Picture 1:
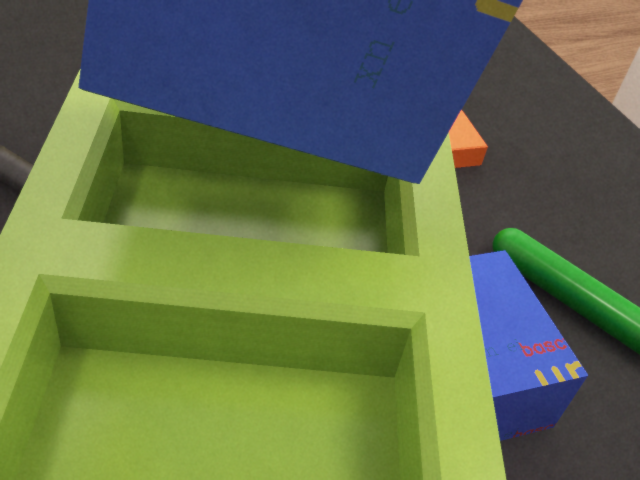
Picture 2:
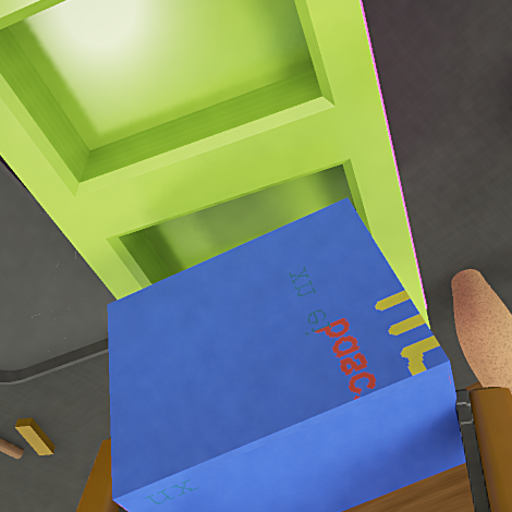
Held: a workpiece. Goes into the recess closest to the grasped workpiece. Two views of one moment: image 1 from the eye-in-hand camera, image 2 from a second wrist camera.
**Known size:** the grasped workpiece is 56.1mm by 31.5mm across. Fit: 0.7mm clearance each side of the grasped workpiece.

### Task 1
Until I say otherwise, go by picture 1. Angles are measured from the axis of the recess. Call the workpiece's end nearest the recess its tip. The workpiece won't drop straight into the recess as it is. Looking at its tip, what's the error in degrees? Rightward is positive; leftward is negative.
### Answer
-11°
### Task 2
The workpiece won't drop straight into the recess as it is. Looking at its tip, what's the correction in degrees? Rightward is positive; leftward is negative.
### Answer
+11°
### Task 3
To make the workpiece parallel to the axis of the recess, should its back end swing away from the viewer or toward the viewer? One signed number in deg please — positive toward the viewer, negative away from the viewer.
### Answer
0
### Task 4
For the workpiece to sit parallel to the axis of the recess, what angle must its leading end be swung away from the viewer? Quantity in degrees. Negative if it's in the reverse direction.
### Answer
0
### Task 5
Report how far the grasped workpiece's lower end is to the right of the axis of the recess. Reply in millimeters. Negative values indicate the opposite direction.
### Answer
1
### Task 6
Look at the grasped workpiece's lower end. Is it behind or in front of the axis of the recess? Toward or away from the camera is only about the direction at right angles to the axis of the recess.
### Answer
behind
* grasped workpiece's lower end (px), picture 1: (263, 88)
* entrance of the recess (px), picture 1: (253, 169)
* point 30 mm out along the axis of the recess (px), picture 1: (264, 25)
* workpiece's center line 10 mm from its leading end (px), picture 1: (279, 39)
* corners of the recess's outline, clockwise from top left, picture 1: (118, 102), (398, 134), (407, 247), (76, 211)
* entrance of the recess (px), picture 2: (250, 257)
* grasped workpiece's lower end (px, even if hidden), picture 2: (251, 298)
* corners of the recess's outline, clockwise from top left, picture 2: (116, 242), (343, 168), (373, 271), (177, 325)
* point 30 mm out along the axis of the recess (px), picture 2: (252, 346)
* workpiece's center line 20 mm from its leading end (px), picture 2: (270, 359)
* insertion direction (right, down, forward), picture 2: [-0.04, -0.75, 0.67]
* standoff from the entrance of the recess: 17 mm
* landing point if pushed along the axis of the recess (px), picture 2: (250, 251)
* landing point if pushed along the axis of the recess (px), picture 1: (257, 163)
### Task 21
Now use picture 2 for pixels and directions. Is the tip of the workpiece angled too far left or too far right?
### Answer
Too far left
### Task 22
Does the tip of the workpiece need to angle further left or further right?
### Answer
Further right
